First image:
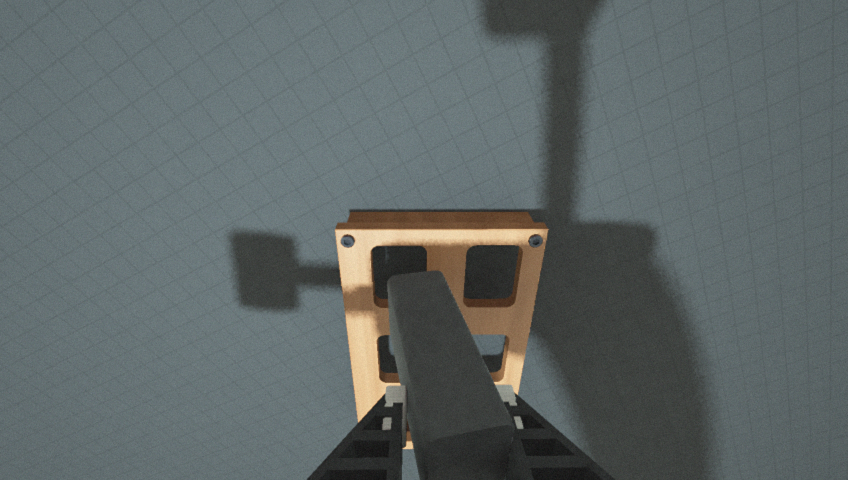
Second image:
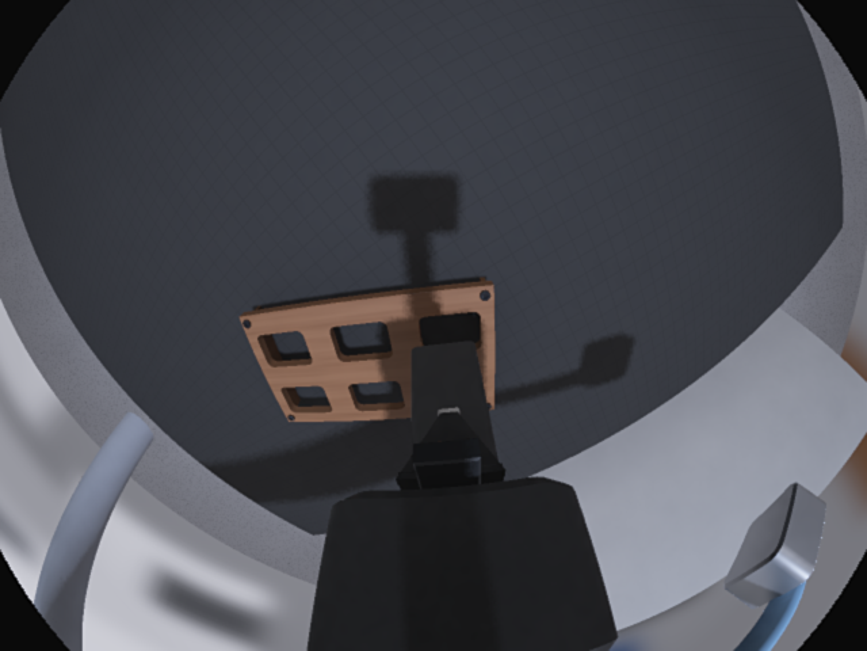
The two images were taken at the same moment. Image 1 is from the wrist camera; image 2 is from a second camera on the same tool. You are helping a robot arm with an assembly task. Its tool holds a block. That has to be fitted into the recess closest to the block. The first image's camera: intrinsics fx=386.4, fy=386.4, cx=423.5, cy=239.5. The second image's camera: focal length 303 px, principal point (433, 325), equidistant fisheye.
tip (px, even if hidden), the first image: (415, 304)
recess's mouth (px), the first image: (399, 278)
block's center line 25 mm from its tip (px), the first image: (427, 340)
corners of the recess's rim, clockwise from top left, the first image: (369, 245), (427, 245), (426, 307), (374, 308)
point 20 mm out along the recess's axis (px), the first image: (397, 303)
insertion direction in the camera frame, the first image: [-0.01, -0.49, 0.87]
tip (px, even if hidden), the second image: (444, 358)
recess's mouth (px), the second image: (450, 333)
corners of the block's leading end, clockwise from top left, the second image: (411, 347), (473, 340), (474, 369), (417, 375)
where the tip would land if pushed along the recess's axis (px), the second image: (443, 346)
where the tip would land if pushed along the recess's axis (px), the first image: (415, 286)
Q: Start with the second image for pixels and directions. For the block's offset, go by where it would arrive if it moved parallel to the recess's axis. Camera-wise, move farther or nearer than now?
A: Nearer
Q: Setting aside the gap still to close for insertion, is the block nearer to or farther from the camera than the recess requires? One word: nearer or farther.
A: farther
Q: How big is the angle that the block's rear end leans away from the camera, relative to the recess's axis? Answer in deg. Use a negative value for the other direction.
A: 11
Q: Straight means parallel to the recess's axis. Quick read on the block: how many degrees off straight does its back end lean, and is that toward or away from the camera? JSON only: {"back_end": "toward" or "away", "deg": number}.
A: {"back_end": "away", "deg": 11}
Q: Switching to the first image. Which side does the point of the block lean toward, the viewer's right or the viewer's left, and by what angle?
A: The viewer's left, 11°
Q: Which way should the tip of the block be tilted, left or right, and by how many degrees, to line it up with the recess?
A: Right, 11 degrees
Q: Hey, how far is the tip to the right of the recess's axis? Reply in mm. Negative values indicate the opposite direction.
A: 8.3
